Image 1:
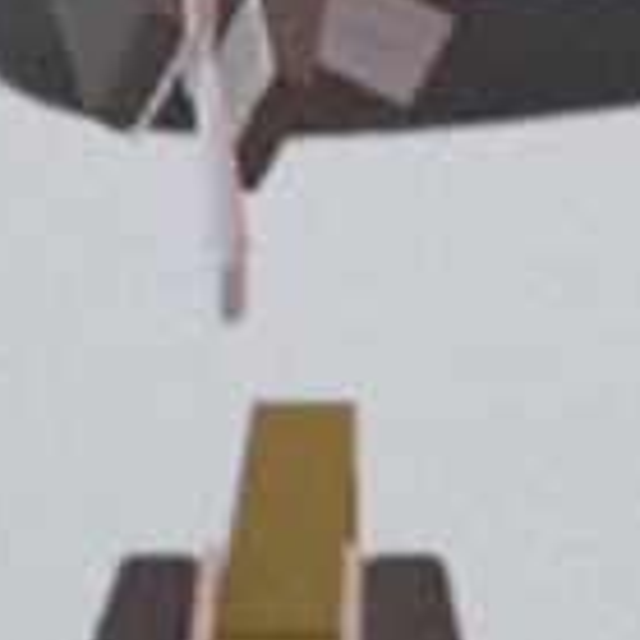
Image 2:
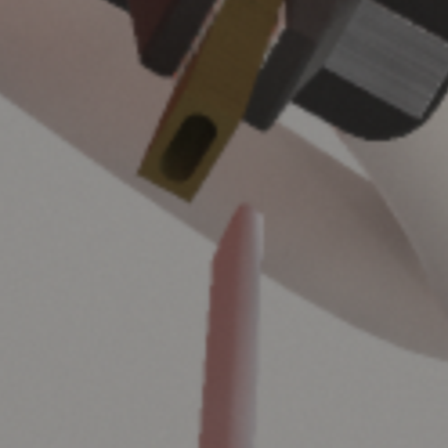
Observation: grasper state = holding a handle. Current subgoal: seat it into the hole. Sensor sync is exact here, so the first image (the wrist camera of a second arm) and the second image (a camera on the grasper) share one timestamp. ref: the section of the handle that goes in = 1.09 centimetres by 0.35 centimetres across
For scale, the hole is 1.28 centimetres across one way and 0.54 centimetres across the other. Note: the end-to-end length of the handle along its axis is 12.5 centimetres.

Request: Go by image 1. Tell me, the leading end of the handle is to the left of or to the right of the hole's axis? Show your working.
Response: Leading end at [231, 292], hole at [306, 484]
Gap along the axis ≈ 23.7 mm
Pushed straight in, it lands at [207, 400]
Its miss has a component of 111.4 px to the left
Scale that way ≈ 11.2 px/mm
Offset = 111.4 / 11.2 = 9.9 mm
Final answer: left
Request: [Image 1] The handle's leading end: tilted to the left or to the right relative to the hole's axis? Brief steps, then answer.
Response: Leading end at [231, 292]
50 mm back along its center line: [211, 123]
If it were straight, that would be at [268, 131]
The difference has a component of 57.5 px to the left
At about 7.98 px/mm, that's 57.5 / 7.98 = 7.2 mm
Its rear end leans asin(7.2 / 50) = 8° that way, so its leading end points to the right
Final answer: right
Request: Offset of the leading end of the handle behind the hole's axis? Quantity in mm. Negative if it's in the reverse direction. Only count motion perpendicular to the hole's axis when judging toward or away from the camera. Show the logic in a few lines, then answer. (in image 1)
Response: Image 1: leading end at [231, 292], hole at [306, 484]
Image 2: leading end at [237, 222], hole at [187, 148]
Let g be the gap along the axis, d the offset away from image 1's camera, and s the offset to the right in image 1
s ≈ -9.9 mm
In image 1 it looks 18.0 mm out along the axis: 0.49 g - 0.87 d - 0.05 s = 18.0
In image 2 it looks 6.7 mm out along the axis: 0.53 g + 0.85 d + 0.02 s = 6.7
Solving: g = 23.8 mm, d = -6.7 mm
Final answer: -6.7
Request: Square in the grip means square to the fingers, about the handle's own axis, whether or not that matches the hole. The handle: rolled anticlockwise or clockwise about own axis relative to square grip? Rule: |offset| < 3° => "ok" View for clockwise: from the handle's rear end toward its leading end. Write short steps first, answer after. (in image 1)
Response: Across its leading end, its midline runs from [221, 292] to [242, 292]
Square in the fingers, that would run from [222, 288] to [240, 296]
So it's rolled about 26° clockwise
Final answer: clockwise
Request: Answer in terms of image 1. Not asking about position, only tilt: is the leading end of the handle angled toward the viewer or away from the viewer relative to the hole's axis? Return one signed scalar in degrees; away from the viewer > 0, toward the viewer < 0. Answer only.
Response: 0
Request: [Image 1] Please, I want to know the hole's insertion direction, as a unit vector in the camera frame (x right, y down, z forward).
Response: [0.00, 0.27, -0.96]
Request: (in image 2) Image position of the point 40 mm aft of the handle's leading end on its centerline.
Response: [227, 432]
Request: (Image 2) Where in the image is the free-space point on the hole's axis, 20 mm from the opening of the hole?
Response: [159, 221]
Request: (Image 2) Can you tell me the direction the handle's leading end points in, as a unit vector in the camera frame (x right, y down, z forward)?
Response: [0.01, -0.57, 0.82]
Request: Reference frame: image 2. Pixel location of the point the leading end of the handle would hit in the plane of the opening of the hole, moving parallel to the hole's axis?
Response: [265, 135]
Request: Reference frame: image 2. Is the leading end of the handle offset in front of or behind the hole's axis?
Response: in front
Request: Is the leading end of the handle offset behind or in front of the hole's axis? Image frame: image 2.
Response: in front
